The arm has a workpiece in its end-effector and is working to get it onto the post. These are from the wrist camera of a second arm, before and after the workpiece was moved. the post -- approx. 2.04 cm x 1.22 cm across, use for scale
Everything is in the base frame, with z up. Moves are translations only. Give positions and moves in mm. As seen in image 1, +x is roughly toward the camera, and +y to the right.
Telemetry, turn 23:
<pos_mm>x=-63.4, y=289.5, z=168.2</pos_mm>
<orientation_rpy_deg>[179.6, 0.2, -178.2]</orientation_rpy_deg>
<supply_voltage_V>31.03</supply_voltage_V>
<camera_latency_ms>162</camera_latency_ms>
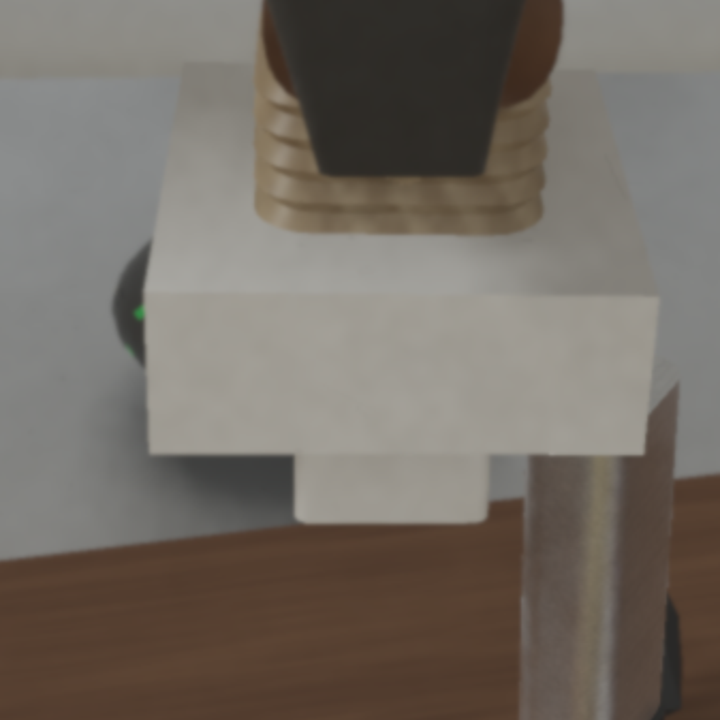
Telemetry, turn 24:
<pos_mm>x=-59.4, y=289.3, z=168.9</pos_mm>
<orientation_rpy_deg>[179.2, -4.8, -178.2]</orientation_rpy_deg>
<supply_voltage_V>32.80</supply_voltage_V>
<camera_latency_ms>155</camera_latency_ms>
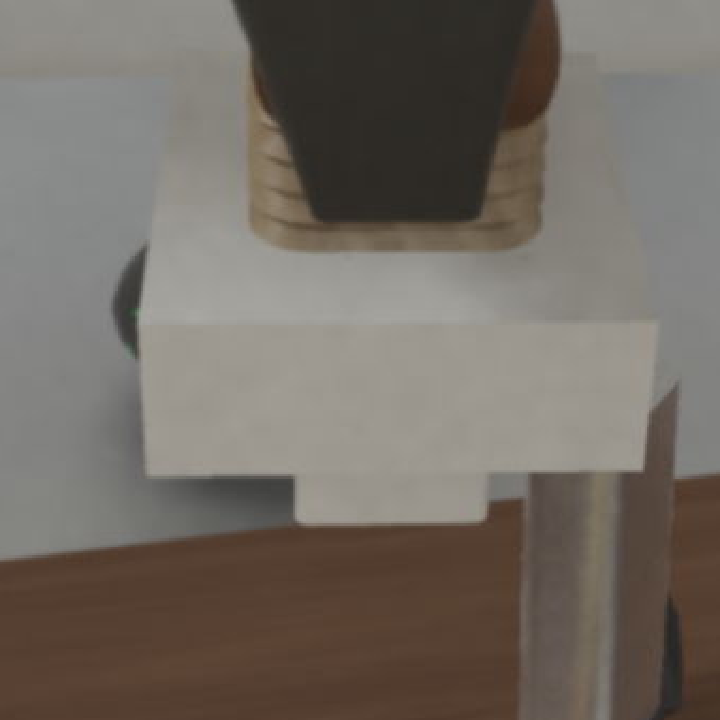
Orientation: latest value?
[179.2, -4.8, -178.2]
